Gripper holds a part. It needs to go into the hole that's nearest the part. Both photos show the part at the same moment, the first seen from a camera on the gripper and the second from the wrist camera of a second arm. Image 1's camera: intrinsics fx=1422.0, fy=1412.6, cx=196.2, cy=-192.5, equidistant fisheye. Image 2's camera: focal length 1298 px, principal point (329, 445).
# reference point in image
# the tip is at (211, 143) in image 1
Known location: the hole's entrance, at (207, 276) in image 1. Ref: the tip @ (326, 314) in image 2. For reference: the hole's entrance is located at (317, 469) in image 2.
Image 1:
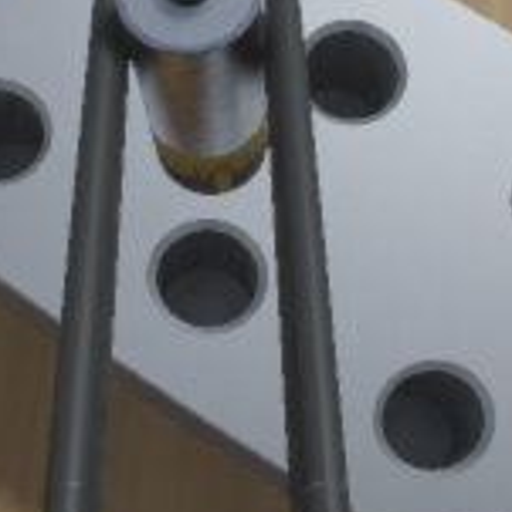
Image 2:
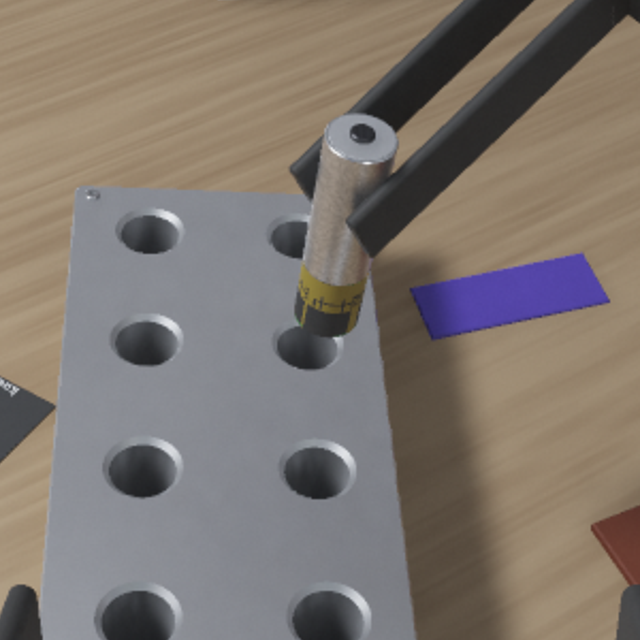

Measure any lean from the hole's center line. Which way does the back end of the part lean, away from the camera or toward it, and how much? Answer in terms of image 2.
Toward the camera, 2 degrees.
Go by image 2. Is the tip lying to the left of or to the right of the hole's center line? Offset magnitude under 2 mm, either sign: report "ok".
Left
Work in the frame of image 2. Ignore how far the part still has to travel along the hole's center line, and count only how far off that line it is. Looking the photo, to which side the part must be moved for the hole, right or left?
Right
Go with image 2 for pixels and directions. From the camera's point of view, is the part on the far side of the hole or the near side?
The near side
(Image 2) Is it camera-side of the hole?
Yes.
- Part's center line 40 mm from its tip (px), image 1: (194, 24)
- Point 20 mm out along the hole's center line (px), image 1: (208, 248)
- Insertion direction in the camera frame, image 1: [0.00, 0.52, 0.85]
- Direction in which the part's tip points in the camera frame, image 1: [0.05, 0.52, 0.85]
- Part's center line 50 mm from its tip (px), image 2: (362, 136)
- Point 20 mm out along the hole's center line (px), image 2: (325, 418)
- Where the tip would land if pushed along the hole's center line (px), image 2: (302, 477)
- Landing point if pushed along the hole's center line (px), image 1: (208, 248)
